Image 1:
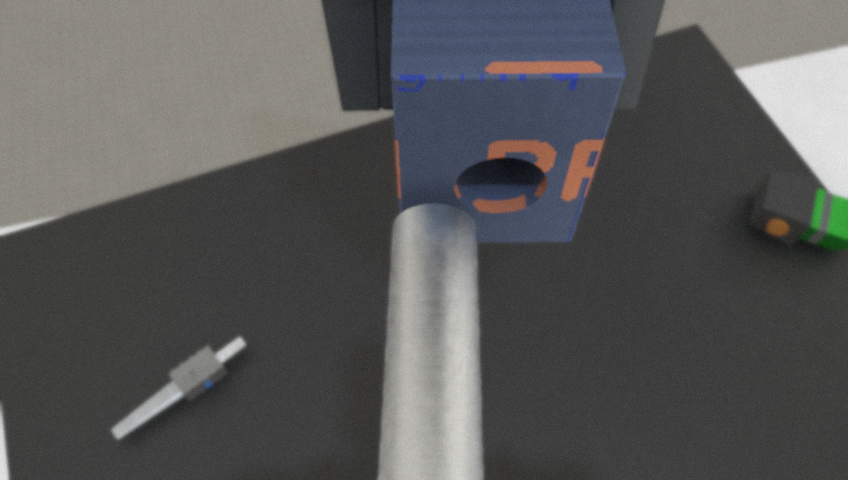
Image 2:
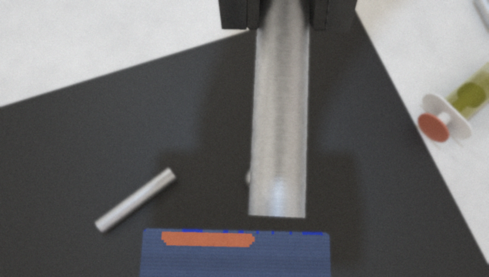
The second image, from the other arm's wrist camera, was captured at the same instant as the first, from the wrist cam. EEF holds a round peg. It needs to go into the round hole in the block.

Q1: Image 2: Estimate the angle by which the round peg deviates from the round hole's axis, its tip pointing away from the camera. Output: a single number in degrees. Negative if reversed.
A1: +3.0
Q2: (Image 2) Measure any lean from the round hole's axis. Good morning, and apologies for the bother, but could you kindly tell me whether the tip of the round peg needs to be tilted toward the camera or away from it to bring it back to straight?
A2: Toward
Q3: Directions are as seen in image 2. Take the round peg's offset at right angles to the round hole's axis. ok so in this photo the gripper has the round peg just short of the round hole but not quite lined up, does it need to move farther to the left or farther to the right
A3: farther to the left
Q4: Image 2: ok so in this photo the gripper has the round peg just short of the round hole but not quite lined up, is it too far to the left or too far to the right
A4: too far to the right
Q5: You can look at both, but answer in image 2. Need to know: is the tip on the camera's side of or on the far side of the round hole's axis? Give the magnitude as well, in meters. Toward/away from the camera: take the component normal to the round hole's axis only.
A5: 0.0053 m to the far side
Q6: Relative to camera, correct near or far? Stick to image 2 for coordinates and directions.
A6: Near
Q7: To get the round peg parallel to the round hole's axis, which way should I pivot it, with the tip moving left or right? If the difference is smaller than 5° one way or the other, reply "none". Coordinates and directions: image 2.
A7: none
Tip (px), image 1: (434, 229)
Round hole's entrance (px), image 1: (500, 186)
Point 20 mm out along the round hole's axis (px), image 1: (512, 332)
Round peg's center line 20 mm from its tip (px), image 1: (432, 372)
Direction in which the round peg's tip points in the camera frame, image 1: [0.02, -0.81, 0.58]
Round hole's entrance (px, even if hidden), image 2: (231, 231)
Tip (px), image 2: (276, 216)
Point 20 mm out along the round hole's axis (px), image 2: (235, 122)
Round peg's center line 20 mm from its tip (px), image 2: (280, 114)
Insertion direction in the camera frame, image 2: [-0.02, 0.97, -0.24]
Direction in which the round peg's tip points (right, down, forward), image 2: [-0.05, 0.98, -0.19]
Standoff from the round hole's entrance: 0.0031 m
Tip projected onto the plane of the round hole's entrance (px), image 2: (276, 233)
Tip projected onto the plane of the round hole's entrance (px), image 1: (434, 210)
